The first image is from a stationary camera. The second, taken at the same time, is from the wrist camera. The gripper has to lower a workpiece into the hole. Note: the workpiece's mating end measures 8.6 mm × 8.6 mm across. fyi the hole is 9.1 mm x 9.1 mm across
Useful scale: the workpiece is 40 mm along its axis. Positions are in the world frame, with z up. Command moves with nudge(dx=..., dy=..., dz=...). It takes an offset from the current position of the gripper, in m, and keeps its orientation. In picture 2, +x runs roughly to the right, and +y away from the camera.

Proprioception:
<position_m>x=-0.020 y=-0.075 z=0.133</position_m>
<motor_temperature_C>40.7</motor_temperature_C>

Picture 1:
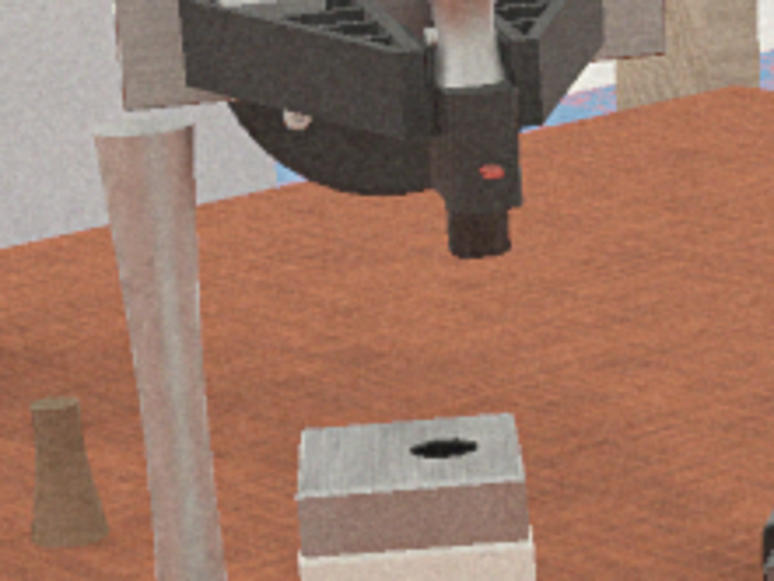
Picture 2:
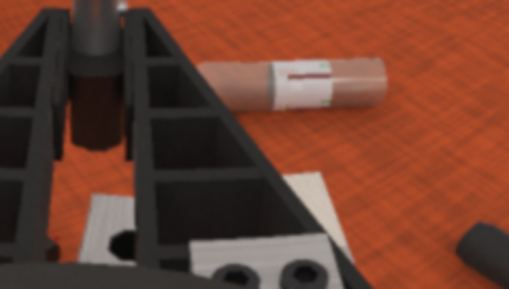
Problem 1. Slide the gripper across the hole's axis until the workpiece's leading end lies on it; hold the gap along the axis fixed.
nudge(dx=0.007, dy=-0.002, dz=0.000)

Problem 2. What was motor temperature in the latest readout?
40.7 C
